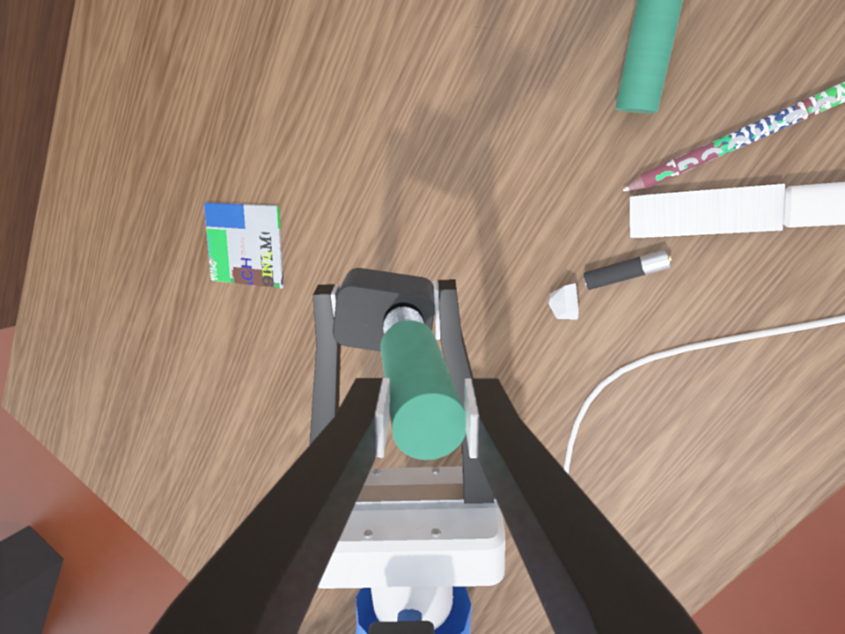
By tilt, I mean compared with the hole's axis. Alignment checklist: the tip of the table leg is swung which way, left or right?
left
